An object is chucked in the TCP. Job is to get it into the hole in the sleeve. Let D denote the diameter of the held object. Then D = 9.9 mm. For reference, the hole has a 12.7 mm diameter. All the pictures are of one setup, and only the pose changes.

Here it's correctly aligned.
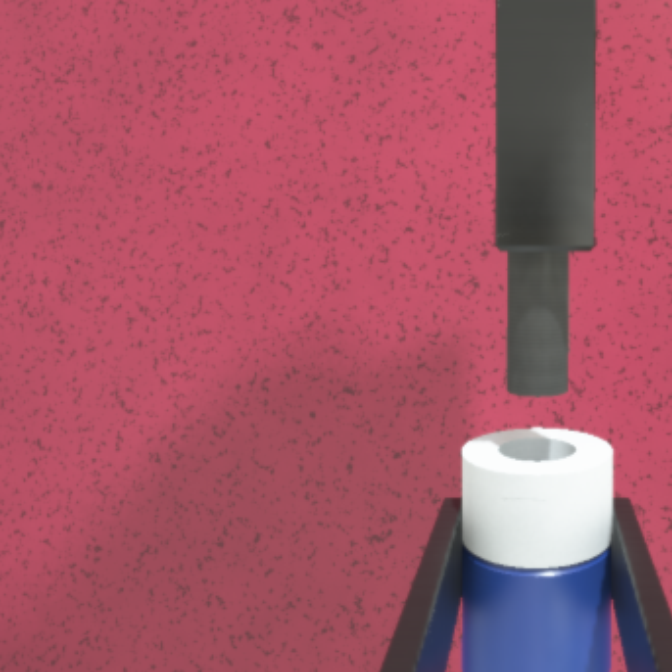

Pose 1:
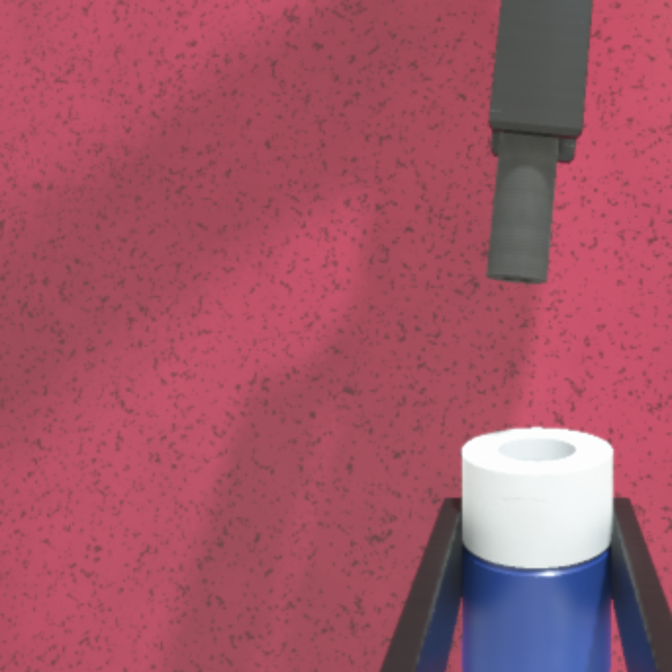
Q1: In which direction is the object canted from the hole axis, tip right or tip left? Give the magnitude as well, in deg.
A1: Left, 5°
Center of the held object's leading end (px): (516,279)
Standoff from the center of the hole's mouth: 27 mm

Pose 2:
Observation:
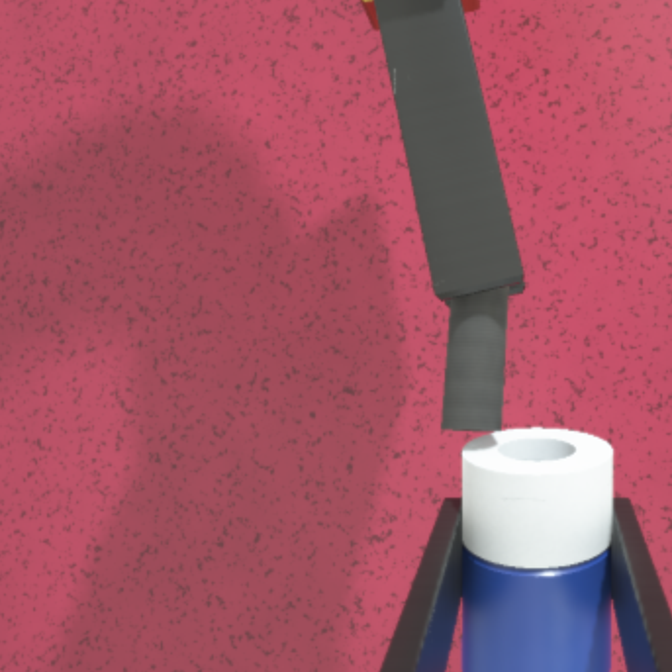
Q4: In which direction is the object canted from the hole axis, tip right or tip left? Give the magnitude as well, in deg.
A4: Left, 3°
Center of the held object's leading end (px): (471,430)
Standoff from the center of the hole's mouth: 2 mm

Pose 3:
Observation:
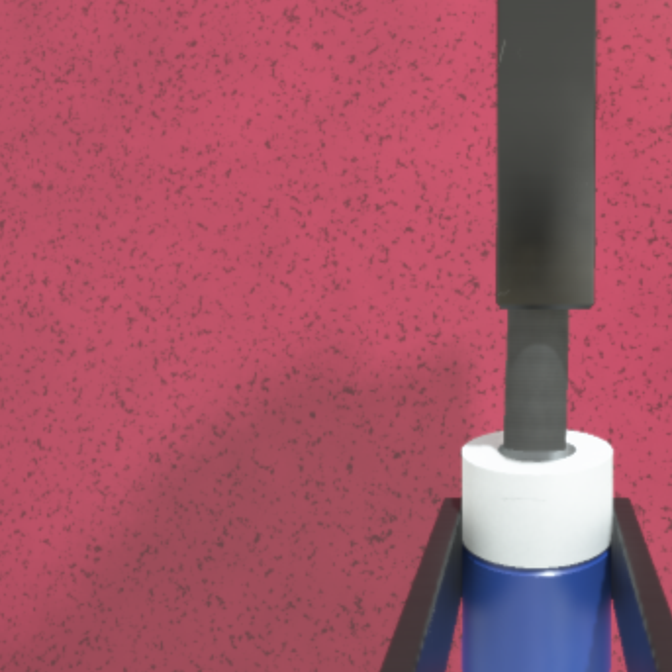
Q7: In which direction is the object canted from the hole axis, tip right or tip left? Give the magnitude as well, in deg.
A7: Left, 1°
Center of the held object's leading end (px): (534,447)
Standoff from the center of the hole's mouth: 1 mm

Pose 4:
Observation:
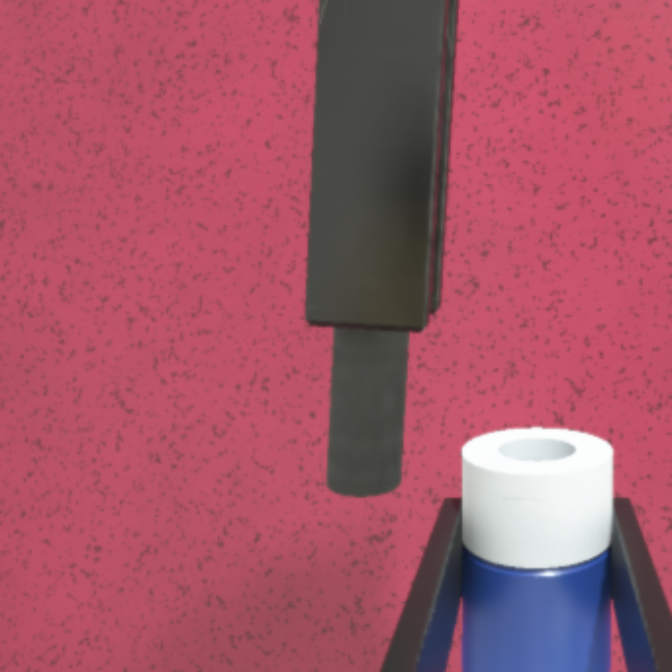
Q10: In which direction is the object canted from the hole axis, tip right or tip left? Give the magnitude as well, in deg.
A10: Left, 3°
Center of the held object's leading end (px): (364,481)
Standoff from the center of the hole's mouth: 1 mm

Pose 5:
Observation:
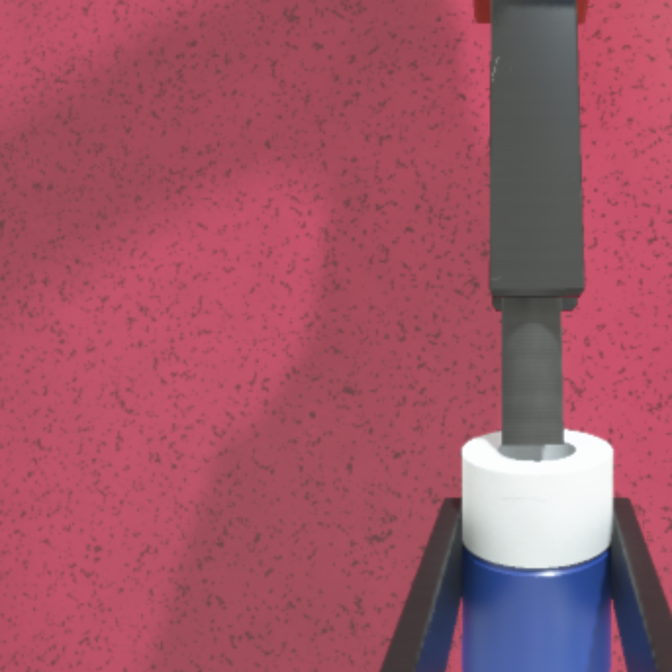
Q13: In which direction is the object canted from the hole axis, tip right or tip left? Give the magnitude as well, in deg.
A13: Right, 1°
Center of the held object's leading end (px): (532,444)
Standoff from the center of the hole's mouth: 1 mm
